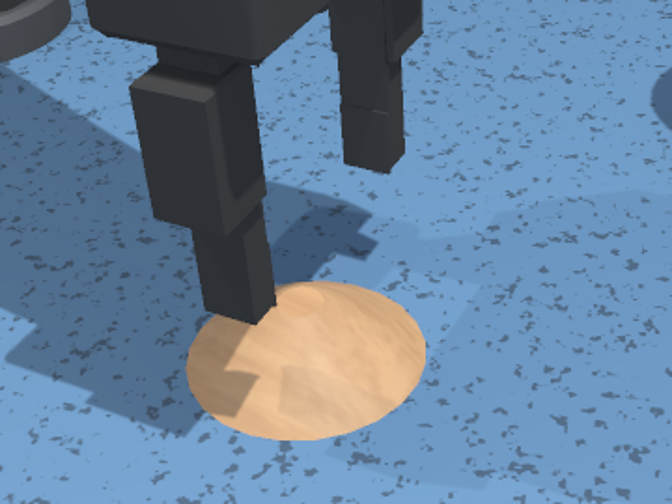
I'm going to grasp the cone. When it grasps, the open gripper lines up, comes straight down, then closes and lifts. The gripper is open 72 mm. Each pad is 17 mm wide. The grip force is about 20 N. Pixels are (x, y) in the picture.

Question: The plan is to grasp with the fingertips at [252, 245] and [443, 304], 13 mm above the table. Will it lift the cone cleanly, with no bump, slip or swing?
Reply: No
